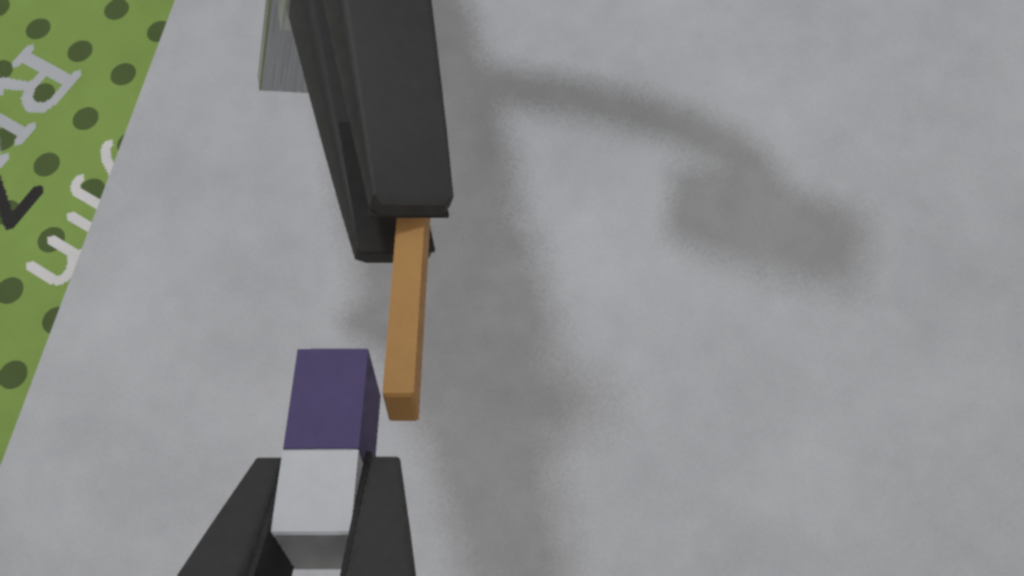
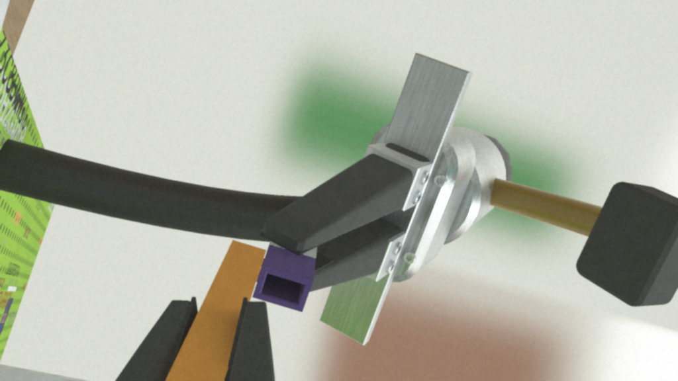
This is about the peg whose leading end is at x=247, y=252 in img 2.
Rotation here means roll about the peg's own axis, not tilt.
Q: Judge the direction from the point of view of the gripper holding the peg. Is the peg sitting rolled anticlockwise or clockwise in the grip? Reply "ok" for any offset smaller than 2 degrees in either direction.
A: Clockwise
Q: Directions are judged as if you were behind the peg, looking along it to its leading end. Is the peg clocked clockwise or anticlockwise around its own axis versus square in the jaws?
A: Clockwise
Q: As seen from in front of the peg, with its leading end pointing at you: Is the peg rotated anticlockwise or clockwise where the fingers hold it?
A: Anticlockwise
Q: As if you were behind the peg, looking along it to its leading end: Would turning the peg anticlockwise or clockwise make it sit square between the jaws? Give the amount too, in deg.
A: Anticlockwise, 17 degrees
